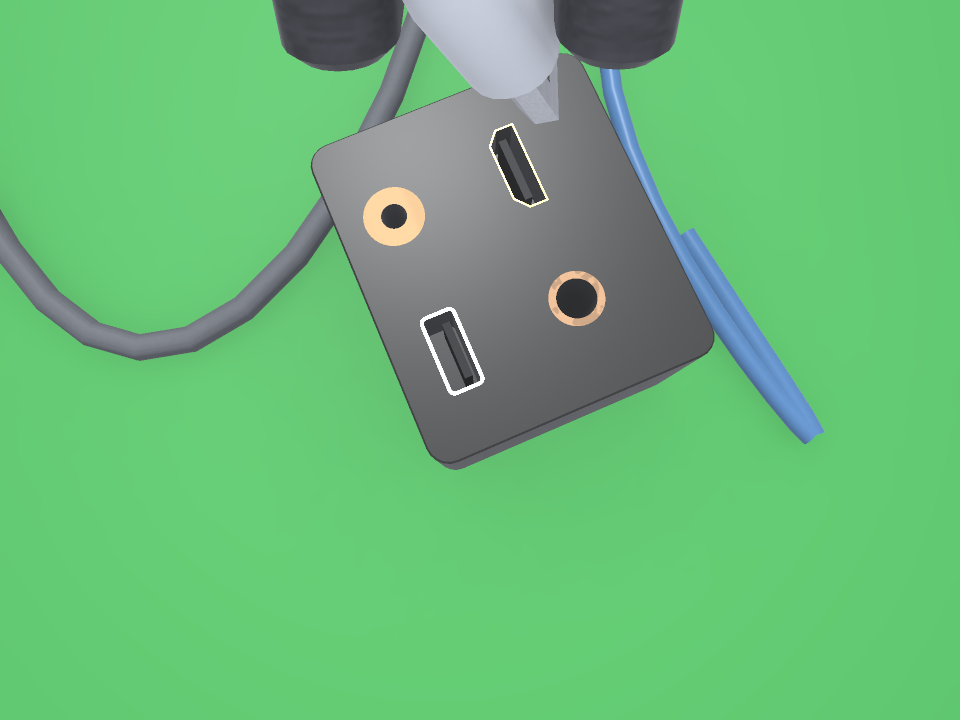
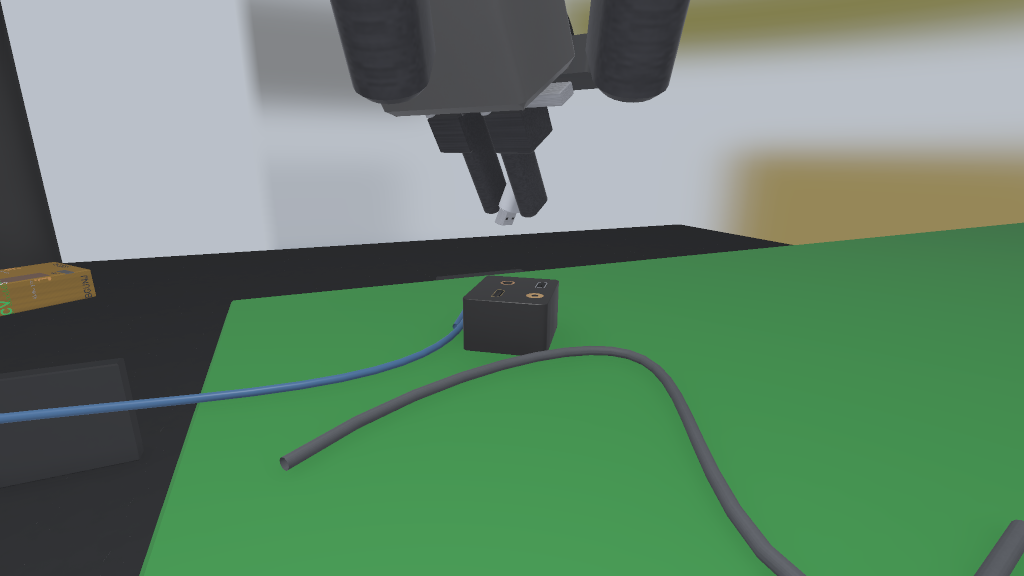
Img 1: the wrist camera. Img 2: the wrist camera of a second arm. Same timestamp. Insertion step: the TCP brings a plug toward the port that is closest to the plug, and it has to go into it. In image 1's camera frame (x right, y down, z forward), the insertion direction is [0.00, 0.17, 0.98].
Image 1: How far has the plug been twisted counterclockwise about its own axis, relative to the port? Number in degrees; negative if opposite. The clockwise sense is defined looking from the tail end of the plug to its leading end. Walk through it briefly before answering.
Across its leading end, its midline runs from (518, 68) to (557, 60)
Matched to the port, that would run from (520, 75) to (555, 52)
So it's rolled about 23° clockwise
Answer: -23

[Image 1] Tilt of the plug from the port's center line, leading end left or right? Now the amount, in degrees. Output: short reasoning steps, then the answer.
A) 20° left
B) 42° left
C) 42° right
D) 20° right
Leading end at (538, 64)
10 mm back along its center line: (508, 18)
If it were straight, that would be at (545, 7)
The difference has a component of 35.6 px left
At about 10.1 px/mm, that's 35.6 / 10.1 = 3.5 mm
Its tail end leans asin(3.5 / 10) = 20° that way, so its leading end points right
Answer: D

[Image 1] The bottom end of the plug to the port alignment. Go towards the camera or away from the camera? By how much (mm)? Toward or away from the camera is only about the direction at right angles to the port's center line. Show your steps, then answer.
Image 1: leading end at (538, 64), port at (515, 167)
Image 2: leading end at (504, 223), port at (498, 293)
Let g be the gap along the axis, d the offset away from image 1's camera, and s the offset to the right in image 1
s ≈ 1.3 mm
In image 1 it looks 11.3 mm out along the axis: 0.41 g + 0.91 d - 0.01 s = 11.3
In image 2 it looks 40.5 mm out along the axis: 0.96 g - 0.2 d + 0.19 s = 40.5
Solving: g = 40.7 mm, d = -5.9 mm
Answer: Away, 5.9 mm

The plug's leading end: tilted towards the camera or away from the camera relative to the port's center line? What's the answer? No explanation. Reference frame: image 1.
Away
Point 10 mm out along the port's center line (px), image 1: (518, 139)
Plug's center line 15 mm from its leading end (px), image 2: (513, 199)
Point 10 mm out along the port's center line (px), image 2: (498, 276)
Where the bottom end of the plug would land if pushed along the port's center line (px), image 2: (503, 290)
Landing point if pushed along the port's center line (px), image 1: (519, 202)
